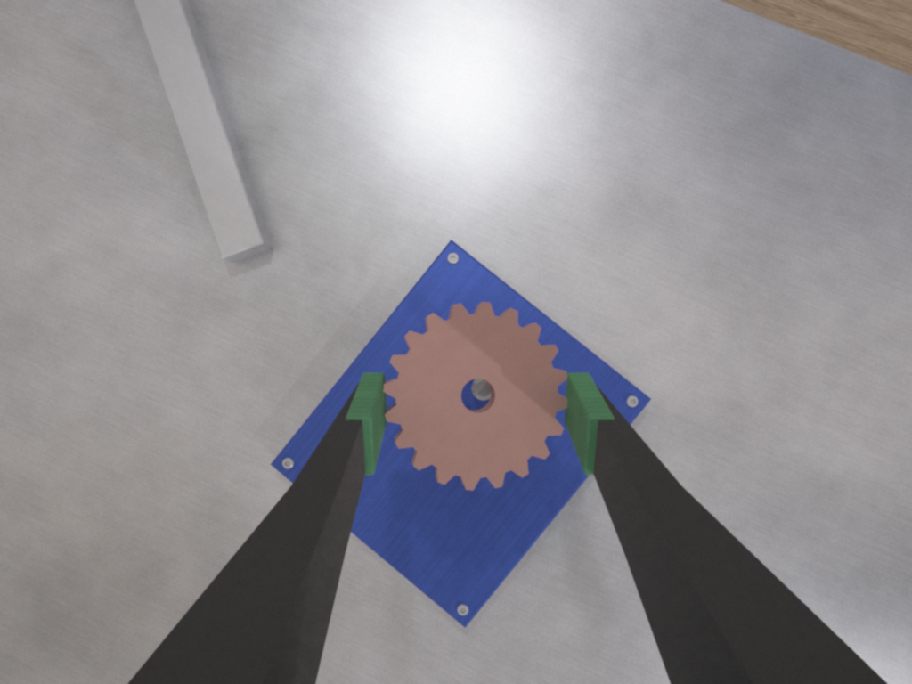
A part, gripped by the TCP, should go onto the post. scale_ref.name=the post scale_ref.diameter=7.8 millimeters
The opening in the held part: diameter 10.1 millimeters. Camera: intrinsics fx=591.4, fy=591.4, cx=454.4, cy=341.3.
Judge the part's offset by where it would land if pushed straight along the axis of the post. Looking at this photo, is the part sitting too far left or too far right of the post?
It's sitting too far left.
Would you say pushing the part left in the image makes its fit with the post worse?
Yes
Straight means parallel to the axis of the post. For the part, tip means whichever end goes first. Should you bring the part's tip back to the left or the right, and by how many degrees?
The right, 9°
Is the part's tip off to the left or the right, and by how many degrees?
The left, 9°
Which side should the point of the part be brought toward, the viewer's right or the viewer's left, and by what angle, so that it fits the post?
The viewer's right, 9°
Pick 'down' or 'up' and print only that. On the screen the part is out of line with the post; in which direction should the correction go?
up
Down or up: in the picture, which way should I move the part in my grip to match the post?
up
